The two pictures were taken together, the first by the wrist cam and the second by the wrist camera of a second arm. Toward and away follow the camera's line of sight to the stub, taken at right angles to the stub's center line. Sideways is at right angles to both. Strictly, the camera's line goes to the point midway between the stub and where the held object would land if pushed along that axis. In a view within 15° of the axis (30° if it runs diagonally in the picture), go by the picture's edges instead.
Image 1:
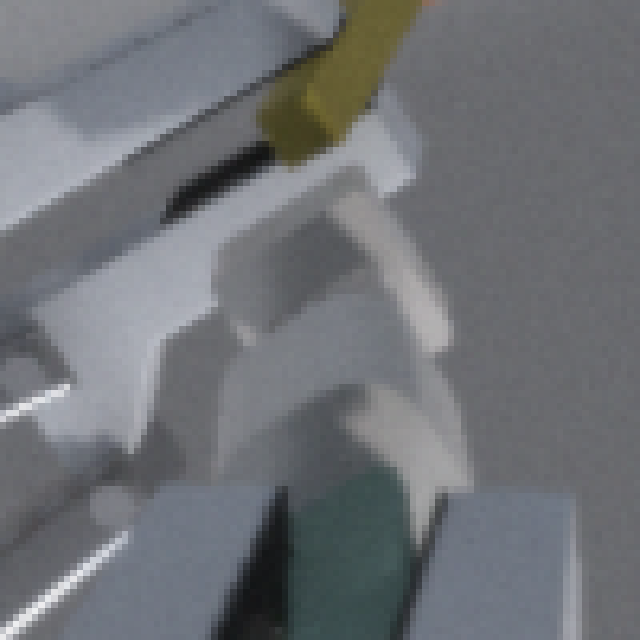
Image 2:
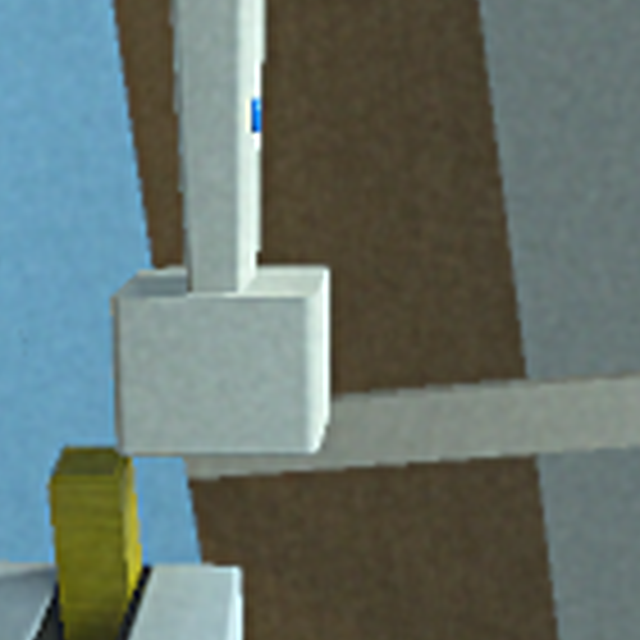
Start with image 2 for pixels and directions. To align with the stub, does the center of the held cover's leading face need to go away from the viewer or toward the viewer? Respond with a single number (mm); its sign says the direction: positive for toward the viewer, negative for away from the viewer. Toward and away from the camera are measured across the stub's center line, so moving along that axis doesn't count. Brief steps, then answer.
Image 2: leading end at [227, 433], stub at [89, 460]
Image 1: leading end at [329, 275], stub at [296, 131]
Let g be the gap along the axis, d the offset away from image 2's camera, and s the offset to the right in image 2
s ≈ 10.8 mm
In image 2 it looks 1.0 mm out along the axis: 0.88 g + 0.47 d - 0.02 s = 1.0
In image 1 it looks 8.8 mm out along the axis: 0.39 g - 0.88 d + 0.26 s = 8.8
Solving: g = 4.1 mm, d = -5.0 mm
Final answer: -5.0
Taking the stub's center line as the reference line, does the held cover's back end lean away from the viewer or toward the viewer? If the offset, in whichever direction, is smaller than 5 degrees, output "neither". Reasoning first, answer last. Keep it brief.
If it were straight, the held cover would be seen about 62° from end-on
It's seen about 77° from end-on
Its back end leans 77 - 62 = 15° away from the viewer, so its leading end points toward the viewer
Final answer: away
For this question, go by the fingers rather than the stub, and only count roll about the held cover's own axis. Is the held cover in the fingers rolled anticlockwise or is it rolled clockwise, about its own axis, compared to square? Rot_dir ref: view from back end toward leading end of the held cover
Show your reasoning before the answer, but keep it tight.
Across its leading end, its midline runs from [130, 433] to [324, 433]
Square in the fingers, that would run from [151, 422] to [307, 445]
So it's rolled about 30° anticlockwise
Final answer: anticlockwise
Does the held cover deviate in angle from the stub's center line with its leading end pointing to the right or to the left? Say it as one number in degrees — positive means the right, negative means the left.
-2
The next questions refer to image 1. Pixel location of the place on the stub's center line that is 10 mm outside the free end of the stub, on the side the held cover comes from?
[270, 172]
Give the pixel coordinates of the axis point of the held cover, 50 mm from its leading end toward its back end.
[343, 466]
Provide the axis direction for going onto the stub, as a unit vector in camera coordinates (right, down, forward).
[-0.01, -0.42, 0.91]
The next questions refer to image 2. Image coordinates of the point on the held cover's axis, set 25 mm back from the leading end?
[220, 101]
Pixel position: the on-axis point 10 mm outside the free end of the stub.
[78, 345]
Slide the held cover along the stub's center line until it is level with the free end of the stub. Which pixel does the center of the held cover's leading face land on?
[229, 480]
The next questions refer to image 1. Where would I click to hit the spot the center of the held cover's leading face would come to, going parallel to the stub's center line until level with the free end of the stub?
[339, 257]
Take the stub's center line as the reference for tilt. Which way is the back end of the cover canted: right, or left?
It's canted right.
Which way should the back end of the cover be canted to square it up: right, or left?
It should be canted left.
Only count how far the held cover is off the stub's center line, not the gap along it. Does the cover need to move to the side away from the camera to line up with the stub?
No
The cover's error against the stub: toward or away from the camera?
Away
